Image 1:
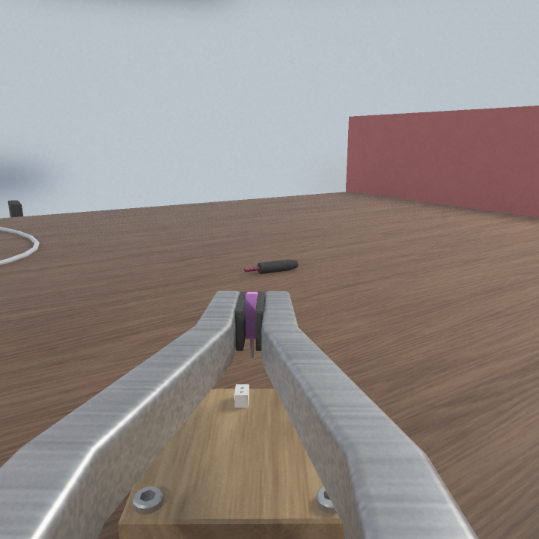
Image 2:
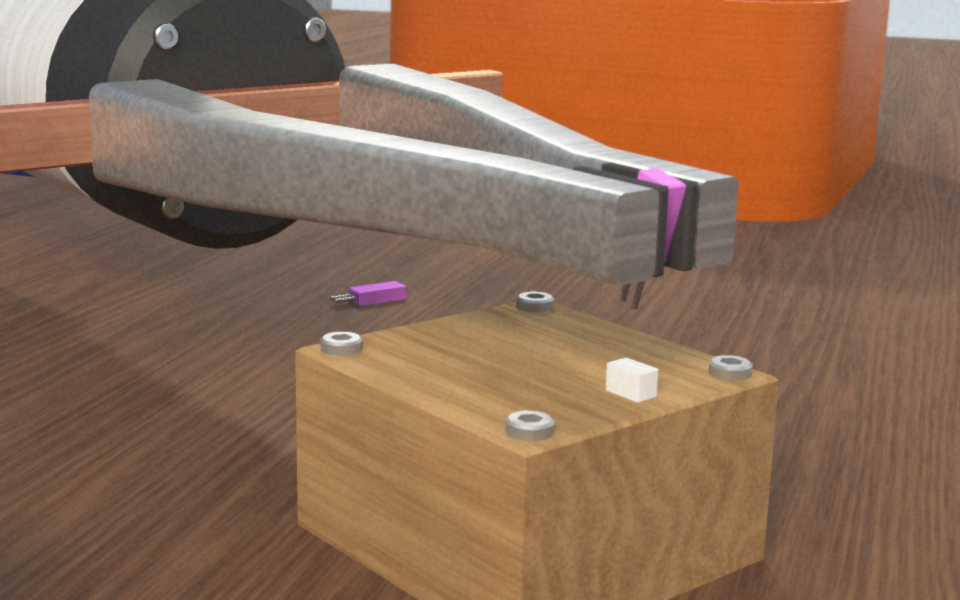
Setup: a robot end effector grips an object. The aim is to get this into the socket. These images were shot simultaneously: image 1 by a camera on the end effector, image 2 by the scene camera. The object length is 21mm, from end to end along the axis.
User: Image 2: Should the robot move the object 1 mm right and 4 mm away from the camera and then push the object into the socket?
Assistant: No. Swing the object's rear end 11° left and 10° away from the camera, pivoting on its tip. Then make that move, and slide it straight in.
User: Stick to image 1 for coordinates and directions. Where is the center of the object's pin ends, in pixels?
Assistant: (252, 356)
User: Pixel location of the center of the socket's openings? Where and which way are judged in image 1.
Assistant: (241, 389)
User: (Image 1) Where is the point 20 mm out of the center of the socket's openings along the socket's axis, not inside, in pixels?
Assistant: (240, 332)
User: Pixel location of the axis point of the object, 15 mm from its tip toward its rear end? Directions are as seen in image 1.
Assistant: (251, 310)
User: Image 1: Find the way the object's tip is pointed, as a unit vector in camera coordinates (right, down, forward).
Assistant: [0.00, 1.00, 0.01]
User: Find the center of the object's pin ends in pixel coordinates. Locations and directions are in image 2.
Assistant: (628, 303)
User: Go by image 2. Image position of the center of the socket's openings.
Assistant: (632, 366)
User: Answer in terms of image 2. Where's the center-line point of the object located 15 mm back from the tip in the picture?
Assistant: (653, 212)
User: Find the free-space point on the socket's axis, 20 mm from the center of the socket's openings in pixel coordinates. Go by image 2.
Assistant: (639, 238)
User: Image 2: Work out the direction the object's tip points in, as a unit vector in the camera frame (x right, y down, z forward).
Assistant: [-0.19, 0.87, 0.45]
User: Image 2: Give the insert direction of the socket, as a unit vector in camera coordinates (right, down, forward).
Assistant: [-0.02, 0.96, 0.27]
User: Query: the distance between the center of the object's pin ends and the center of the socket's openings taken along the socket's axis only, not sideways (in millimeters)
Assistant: 11 mm
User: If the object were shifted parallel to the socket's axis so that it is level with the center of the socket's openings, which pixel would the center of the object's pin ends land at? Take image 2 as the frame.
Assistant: (624, 373)
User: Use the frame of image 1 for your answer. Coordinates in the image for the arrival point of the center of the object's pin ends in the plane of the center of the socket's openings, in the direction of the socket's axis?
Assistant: (252, 387)
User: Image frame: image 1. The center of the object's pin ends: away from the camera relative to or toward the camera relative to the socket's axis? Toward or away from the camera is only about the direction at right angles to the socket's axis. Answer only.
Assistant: Away
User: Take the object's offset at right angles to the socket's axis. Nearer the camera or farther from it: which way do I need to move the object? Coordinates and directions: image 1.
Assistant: Nearer the camera.
